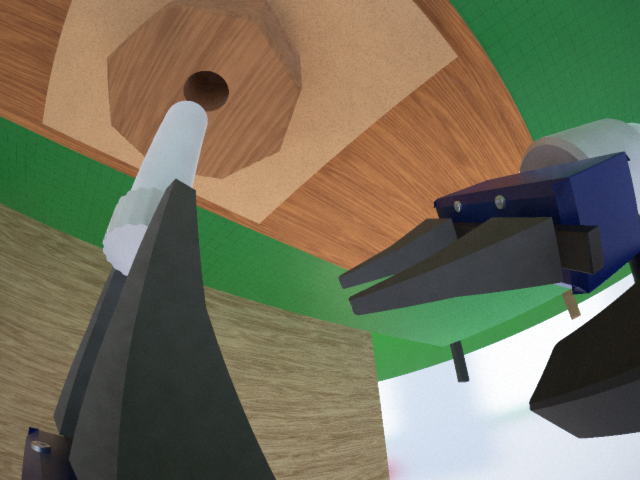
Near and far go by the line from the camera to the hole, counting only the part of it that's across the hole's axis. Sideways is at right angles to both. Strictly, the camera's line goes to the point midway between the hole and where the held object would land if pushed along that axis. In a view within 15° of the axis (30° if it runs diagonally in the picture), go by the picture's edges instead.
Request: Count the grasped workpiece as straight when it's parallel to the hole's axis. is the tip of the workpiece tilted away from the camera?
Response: yes
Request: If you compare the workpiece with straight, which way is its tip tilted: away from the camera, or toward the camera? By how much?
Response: Away from the camera, 7 degrees
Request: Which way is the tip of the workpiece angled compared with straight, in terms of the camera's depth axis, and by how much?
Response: Away from the camera, 7°
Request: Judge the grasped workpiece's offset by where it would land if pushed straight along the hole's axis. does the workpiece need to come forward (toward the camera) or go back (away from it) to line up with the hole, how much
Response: forward, 4.7 mm
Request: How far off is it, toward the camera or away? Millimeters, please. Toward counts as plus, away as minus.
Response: -4.7 mm
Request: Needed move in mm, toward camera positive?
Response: 4.7 mm
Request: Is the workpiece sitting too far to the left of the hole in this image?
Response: Yes
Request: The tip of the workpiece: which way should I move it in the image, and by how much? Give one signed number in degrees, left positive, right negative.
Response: -2°
